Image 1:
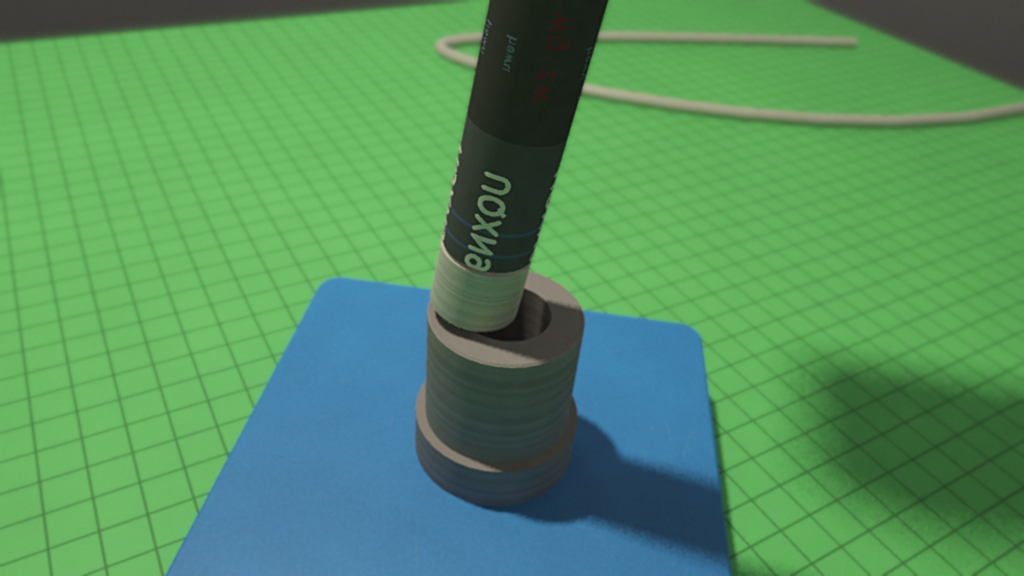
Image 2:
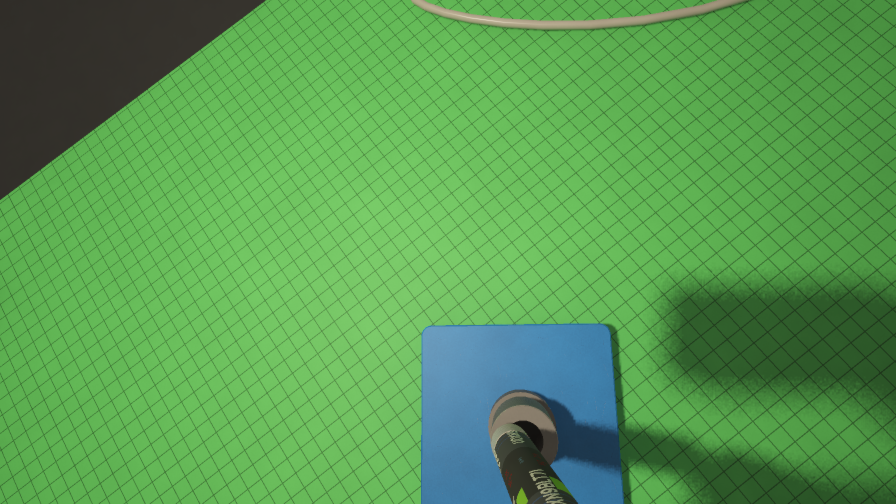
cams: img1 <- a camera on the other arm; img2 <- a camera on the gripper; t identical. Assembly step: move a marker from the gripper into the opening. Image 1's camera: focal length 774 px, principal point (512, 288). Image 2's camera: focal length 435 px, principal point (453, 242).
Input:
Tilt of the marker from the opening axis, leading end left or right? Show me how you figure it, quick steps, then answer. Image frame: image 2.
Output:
Leading end at (509, 442)
50 mm back along its center line: (531, 482)
If it were straight, that would be at (510, 482)
The difference has a component of 20.8 px right
At about 3.04 px/mm, that's 20.8 / 3.04 = 6.8 mm
Its tail end leans asin(6.8 / 50) = 8° that way, so its leading end points left
Final answer: Left
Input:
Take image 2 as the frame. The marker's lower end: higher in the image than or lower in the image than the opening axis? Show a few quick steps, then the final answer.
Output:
Leading end at (509, 442), opening at (524, 440)
Gap along the axis ≈ 1.2 mm
Pushed straight in, it lands at (509, 442)
Its miss has a component of 2.1 px down in the image
Scale that way ≈ 2.39 px/mm
Offset = 2.1 / 2.39 = 0.9 mm
Final answer: Lower
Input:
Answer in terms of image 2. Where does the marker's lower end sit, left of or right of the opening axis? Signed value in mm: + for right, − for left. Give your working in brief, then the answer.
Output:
Leading end at (509, 442), opening at (524, 440)
Gap along the axis ≈ 1.2 mm
Pushed straight in, it lands at (509, 442)
Its miss has a component of 14.5 px left
Scale that way ≈ 2.26 px/mm
Offset = 14.5 / 2.26 = 6.4 mm
Final answer: -6.4
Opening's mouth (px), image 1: (506, 311)
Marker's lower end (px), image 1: (473, 305)
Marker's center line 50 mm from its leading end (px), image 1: (535, 53)
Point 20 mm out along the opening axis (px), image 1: (515, 222)
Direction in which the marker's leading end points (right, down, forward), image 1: [-0.22, 0.77, 0.60]
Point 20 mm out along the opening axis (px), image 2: (525, 453)
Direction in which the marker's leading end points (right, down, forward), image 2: [-0.02, 0.19, 0.98]
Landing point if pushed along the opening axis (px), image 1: (472, 309)
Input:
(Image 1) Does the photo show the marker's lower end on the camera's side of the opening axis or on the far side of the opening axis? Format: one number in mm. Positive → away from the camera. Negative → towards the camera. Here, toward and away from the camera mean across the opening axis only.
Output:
-0.2
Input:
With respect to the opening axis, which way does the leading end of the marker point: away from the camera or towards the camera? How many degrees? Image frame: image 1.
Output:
Away, 1 degree
